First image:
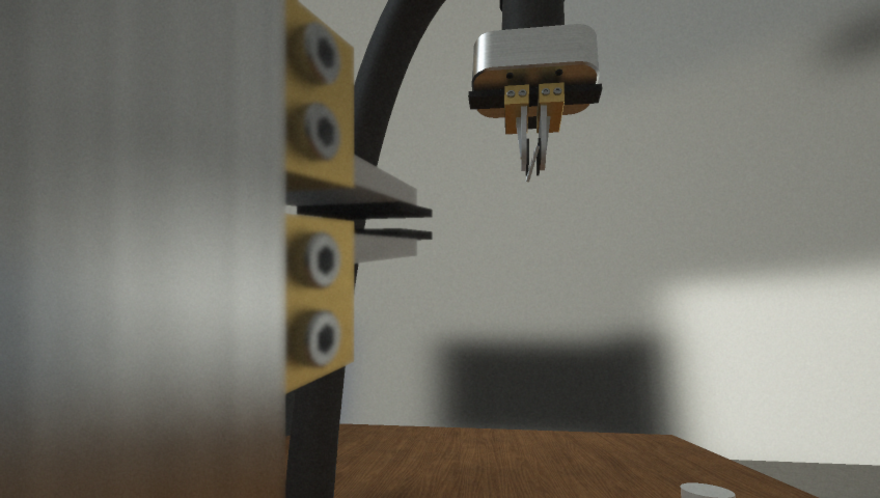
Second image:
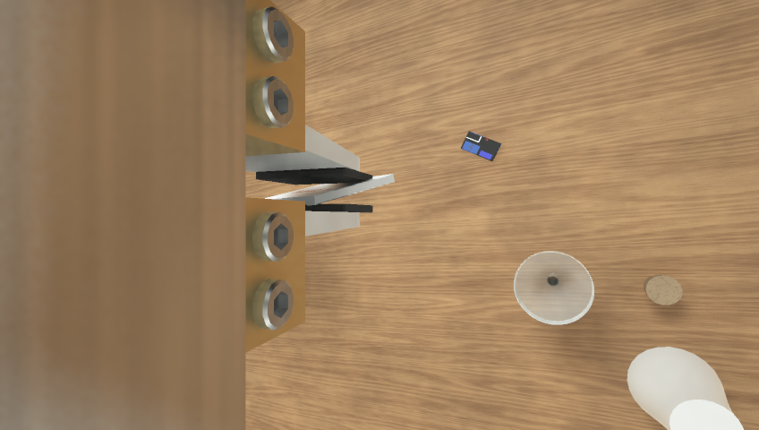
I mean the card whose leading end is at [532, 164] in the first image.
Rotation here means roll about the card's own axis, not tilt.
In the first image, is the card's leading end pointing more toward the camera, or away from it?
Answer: toward

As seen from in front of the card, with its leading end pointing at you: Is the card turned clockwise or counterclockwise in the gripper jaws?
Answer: clockwise
